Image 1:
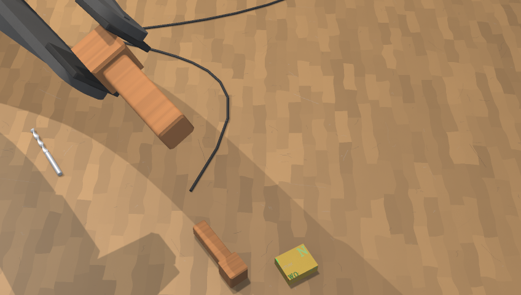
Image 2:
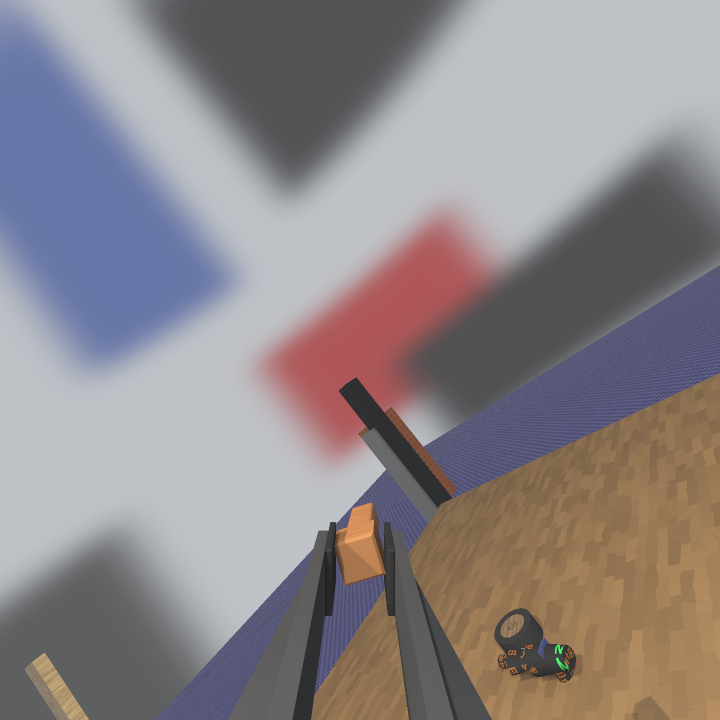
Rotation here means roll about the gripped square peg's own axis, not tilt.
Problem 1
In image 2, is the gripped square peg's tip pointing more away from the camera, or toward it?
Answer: Away
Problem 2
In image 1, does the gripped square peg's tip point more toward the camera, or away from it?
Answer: Toward
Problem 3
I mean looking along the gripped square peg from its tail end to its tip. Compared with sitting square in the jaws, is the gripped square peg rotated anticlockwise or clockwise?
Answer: Anticlockwise
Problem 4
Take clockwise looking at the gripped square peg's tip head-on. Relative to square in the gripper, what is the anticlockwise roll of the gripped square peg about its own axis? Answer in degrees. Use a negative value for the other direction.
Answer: -17
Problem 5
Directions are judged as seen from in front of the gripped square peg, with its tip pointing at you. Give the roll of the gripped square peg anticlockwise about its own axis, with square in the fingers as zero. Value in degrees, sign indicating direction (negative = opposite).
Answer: -17
